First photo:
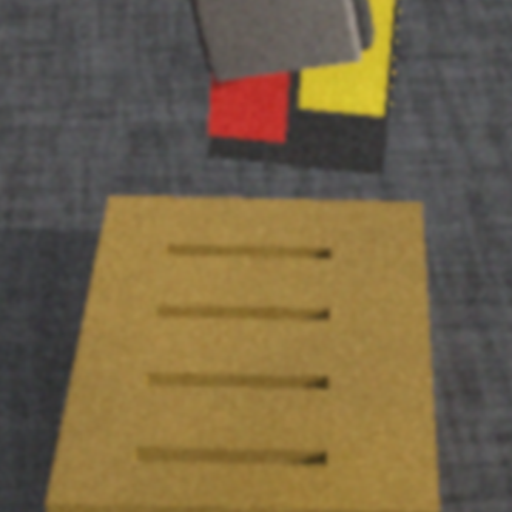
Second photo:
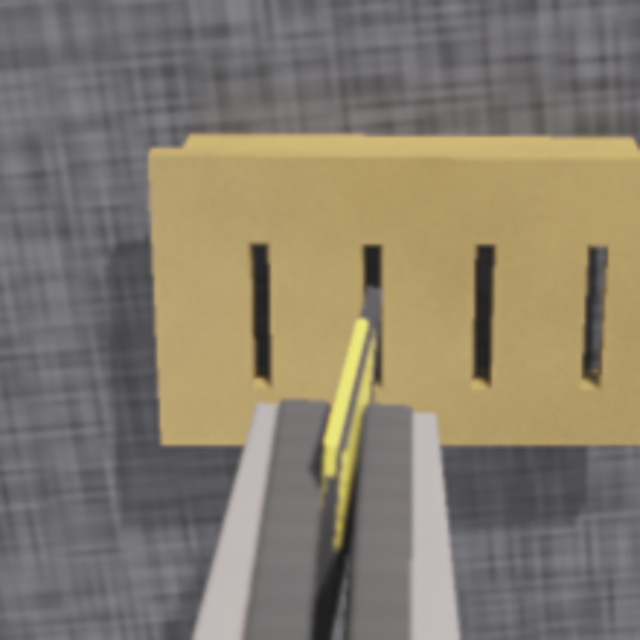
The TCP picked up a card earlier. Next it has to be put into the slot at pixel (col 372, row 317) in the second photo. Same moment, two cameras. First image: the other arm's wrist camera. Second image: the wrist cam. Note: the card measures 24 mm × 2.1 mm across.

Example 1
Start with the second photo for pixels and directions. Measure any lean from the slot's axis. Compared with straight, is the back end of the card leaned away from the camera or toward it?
Toward the camera

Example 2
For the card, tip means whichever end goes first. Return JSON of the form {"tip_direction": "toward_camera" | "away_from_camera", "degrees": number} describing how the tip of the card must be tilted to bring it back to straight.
{"tip_direction": "toward_camera", "degrees": 3}

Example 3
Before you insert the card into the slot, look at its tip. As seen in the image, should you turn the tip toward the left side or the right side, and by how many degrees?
The left side, 5 degrees

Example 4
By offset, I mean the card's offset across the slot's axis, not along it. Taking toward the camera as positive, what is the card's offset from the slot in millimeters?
7.5 mm

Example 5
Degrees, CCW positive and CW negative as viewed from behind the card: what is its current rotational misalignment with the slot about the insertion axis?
-4°

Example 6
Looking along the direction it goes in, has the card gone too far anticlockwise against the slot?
No
